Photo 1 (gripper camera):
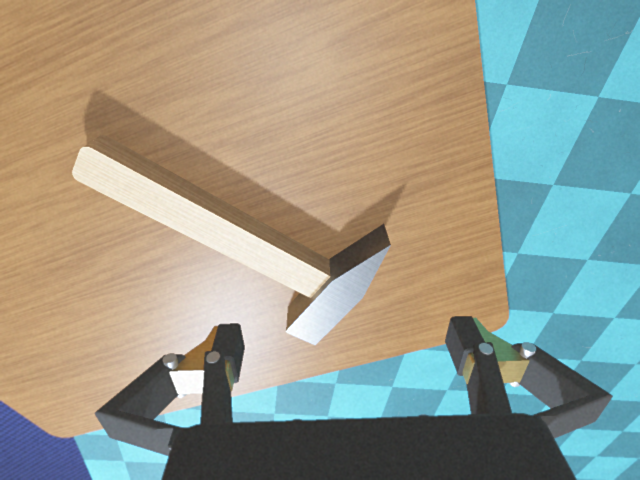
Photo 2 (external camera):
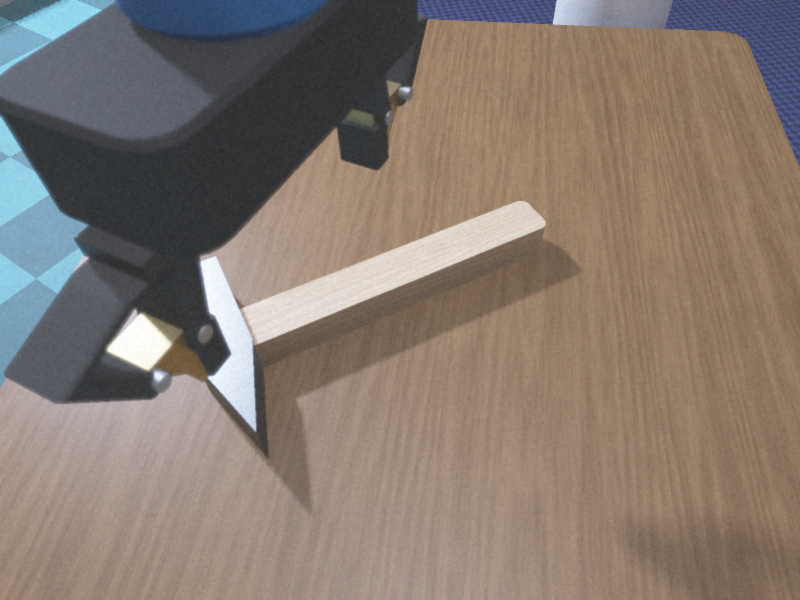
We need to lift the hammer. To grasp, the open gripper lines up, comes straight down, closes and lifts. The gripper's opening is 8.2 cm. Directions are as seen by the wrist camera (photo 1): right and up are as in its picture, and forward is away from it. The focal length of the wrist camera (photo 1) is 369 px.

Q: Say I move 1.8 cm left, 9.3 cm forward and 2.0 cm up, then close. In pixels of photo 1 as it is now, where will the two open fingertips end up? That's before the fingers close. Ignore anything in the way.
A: (245, 267) and (370, 264)

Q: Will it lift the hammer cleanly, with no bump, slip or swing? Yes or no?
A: No
